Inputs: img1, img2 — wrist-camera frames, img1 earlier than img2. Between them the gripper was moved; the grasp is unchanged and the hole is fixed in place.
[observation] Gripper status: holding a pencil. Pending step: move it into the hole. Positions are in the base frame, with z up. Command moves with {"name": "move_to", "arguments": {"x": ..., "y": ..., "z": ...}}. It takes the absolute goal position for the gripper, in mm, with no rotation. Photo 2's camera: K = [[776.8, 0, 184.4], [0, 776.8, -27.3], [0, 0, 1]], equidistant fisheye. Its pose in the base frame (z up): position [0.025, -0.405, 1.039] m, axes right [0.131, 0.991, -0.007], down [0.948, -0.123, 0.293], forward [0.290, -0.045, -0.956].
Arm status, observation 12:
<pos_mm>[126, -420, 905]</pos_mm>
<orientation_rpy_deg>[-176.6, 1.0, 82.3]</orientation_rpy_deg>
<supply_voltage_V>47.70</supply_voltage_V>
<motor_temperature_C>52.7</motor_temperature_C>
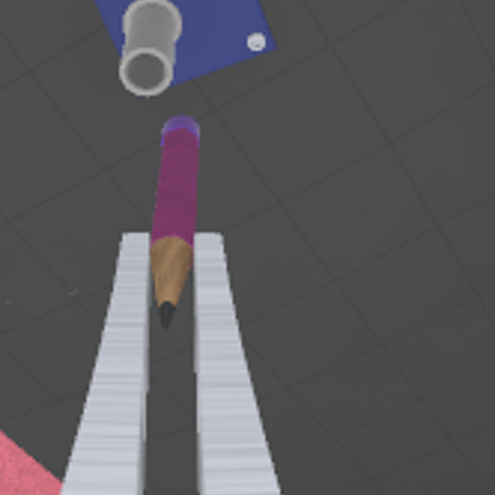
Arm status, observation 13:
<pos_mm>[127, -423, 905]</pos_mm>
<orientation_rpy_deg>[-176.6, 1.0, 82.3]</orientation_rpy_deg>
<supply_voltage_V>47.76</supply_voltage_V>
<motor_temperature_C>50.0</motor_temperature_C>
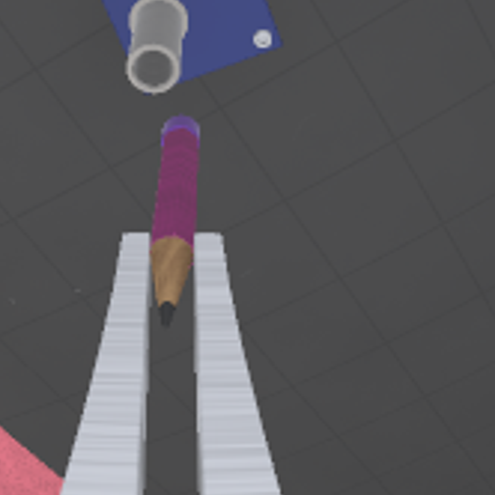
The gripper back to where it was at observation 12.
{"name": "move_to", "arguments": {"x": 126, "y": -420, "z": 905}}
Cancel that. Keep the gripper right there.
{"name": "move_to", "arguments": {"x": 127, "y": -423, "z": 905}}
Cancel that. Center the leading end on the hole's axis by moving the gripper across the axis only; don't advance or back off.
{"name": "move_to", "arguments": {"x": 111, "y": -429, "z": 905}}
